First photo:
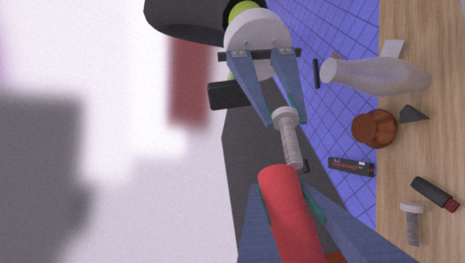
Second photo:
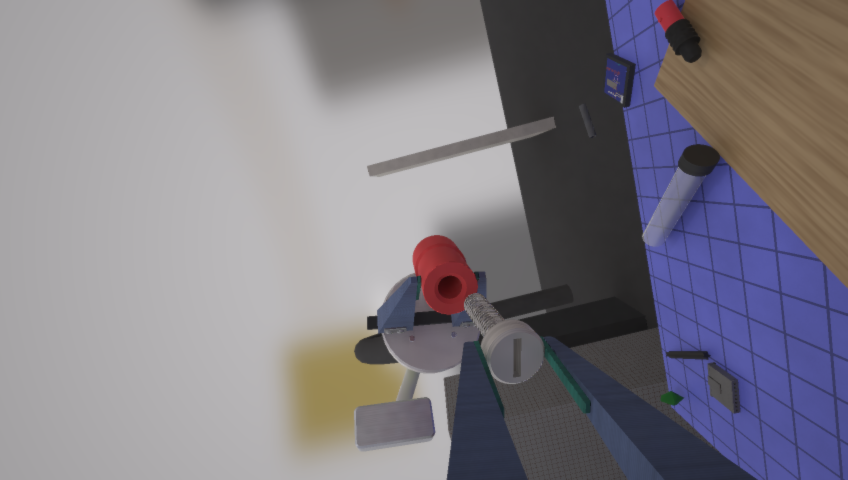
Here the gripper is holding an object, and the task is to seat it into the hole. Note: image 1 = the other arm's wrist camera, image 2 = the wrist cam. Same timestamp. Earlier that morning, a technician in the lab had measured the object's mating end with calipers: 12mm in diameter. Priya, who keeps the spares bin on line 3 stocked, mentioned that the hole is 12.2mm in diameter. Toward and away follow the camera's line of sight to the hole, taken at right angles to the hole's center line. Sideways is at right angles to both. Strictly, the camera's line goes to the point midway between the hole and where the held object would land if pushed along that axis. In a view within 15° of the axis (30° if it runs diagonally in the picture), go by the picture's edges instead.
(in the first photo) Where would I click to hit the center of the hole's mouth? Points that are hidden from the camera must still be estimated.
(276, 174)

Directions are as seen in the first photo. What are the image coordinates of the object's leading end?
(295, 166)

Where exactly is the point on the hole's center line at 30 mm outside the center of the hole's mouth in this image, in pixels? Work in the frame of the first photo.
(269, 142)

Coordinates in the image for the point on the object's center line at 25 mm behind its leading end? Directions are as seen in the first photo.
(289, 139)

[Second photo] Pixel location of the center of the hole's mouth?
(450, 288)

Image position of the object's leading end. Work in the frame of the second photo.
(474, 303)

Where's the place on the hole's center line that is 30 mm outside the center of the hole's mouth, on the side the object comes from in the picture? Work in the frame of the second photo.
(462, 313)

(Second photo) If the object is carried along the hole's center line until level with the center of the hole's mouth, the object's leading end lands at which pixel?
(474, 303)

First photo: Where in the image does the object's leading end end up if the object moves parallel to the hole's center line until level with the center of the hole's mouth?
(295, 167)

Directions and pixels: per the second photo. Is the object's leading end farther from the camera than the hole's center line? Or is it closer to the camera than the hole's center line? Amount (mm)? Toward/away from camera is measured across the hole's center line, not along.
12.9 mm farther

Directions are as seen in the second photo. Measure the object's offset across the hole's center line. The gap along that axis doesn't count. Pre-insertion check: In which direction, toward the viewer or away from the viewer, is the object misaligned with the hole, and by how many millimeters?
Away from the viewer, 12.9 mm

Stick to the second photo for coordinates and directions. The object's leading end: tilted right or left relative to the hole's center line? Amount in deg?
3.5° left

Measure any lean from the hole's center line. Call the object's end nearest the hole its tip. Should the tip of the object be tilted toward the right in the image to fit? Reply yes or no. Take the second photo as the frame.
yes

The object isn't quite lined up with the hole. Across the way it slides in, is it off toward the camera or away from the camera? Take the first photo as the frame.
toward

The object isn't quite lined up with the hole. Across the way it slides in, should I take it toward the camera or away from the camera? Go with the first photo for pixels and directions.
away
